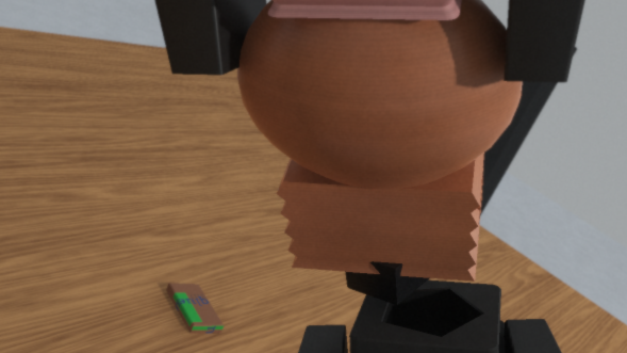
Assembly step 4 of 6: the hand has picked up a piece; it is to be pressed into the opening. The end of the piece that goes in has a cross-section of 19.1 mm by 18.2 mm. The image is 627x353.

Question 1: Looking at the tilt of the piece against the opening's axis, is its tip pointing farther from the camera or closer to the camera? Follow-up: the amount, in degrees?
21° farther

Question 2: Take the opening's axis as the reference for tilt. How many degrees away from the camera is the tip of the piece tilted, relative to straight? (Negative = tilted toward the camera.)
21°

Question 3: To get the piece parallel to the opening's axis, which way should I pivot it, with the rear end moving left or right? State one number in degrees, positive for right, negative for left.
2

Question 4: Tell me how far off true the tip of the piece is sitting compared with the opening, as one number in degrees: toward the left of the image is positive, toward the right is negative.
-2°

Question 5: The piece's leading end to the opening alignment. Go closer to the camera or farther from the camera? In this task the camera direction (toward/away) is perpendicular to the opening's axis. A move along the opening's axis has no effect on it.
closer

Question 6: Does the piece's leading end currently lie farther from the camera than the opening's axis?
yes

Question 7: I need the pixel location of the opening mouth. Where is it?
x=429, y=309

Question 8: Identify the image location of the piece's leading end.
x=389, y=272

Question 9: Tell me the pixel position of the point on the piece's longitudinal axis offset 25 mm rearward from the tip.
x=383, y=183

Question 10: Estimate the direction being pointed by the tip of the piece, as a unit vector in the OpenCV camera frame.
[0.07, 0.69, 0.72]

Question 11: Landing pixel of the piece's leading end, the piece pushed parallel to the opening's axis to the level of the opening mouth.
x=389, y=295

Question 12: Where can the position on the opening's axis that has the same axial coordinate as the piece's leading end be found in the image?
x=430, y=285

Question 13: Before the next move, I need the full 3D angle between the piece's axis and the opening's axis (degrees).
21
